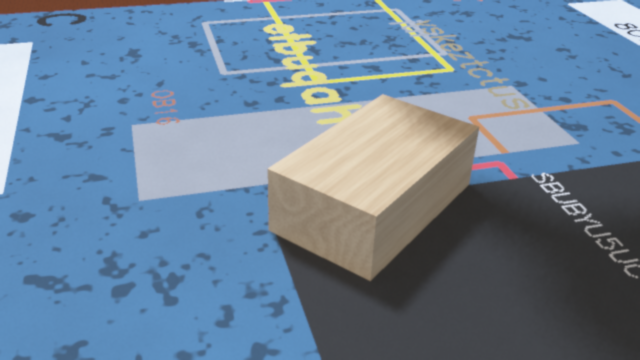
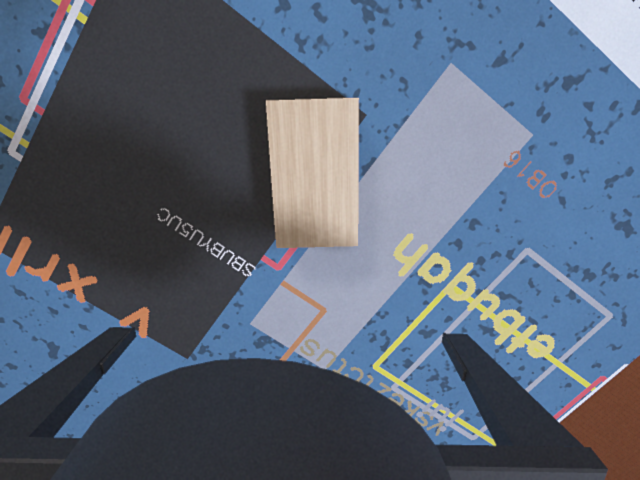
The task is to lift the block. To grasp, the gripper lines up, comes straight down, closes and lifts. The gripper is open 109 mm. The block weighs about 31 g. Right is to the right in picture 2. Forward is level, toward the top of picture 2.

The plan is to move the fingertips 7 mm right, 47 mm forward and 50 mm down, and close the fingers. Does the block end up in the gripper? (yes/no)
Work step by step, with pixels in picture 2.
Open fingertips: (187, 177) and (434, 182)
Their height above the table: 15 mm
Way in: clear.
The fingers overlap it by 7 mm from their tips.
Width at the pads: 36 mm
Once gripped, the pads press on it head-on.
Weight: about 31 g
Center of mass: (315, 173), 2 mm horizontally from the middle of where it's gripped
The pads can hold that.
Answer: yes
